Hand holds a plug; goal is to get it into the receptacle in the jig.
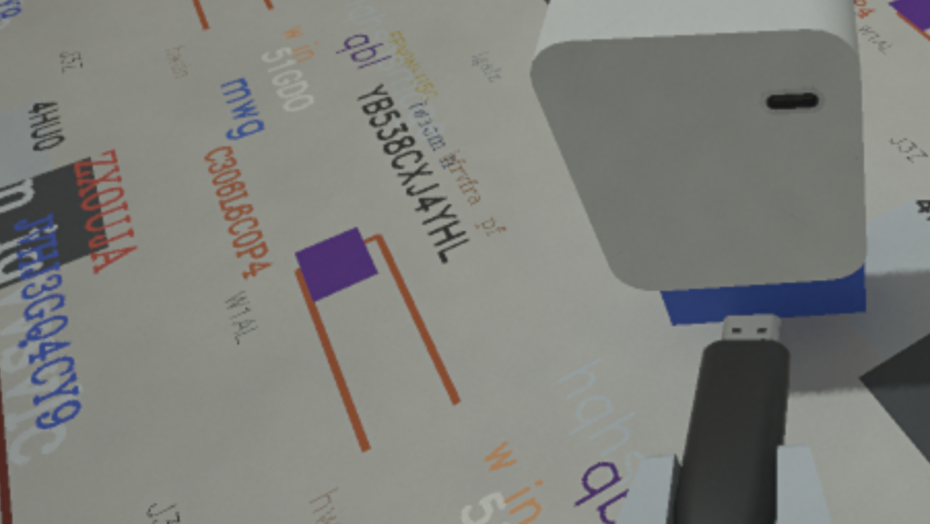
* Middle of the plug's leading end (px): (752, 319)
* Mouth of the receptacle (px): (792, 101)
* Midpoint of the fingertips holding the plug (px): (730, 460)
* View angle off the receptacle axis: 39.0°
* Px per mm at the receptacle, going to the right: 6.0
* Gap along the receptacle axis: 37.6 mm
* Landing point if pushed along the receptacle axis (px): (756, 146)
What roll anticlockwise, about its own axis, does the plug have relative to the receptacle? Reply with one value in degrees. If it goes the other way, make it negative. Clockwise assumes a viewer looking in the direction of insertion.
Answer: -0.3
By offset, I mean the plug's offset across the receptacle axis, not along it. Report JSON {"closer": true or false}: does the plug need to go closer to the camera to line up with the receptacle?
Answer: {"closer": true}
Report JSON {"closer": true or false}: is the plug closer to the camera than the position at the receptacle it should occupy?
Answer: {"closer": false}
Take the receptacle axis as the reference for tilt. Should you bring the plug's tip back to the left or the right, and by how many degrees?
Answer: The left, 4.6°
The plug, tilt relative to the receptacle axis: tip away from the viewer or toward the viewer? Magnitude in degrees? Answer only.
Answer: Away, 7.0°
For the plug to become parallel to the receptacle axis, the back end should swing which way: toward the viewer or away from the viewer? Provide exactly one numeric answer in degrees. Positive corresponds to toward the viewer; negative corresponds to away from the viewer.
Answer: -7.0
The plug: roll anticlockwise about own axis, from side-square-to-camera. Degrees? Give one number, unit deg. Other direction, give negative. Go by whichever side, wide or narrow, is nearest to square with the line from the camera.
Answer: 12.0
